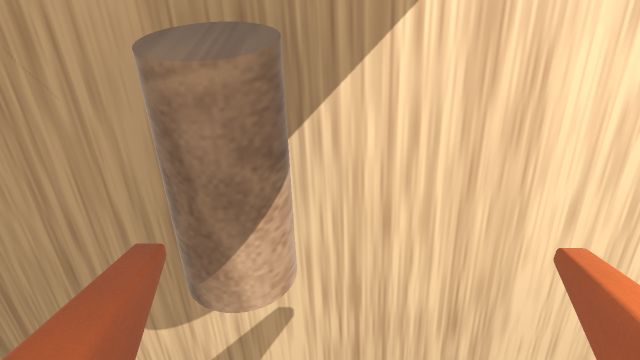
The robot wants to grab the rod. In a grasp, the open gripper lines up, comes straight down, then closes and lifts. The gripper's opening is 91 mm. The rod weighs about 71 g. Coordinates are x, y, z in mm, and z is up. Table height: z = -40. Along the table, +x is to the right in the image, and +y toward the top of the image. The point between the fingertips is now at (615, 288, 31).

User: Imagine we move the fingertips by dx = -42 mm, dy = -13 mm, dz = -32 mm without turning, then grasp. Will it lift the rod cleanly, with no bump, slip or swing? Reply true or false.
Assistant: false
